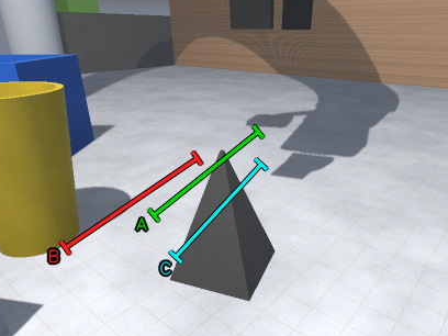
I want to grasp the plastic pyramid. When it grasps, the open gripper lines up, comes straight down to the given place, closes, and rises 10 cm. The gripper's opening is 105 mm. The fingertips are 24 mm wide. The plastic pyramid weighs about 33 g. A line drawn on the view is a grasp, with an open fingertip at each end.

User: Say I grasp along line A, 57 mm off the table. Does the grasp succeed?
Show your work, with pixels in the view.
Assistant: Open fingertips: (153, 215) and (258, 131)
Way in: clear.
The fingers overlap it by 5 mm from their tips.
Width at the pads: 4 mm
Once gripped, the pads press on it about 20° from head-on.
Weight: about 33 g
Center of mass: (224, 238), 0 mm horizontally from the middle of where it's gripped
The pads can hold that.
Answer: Yes
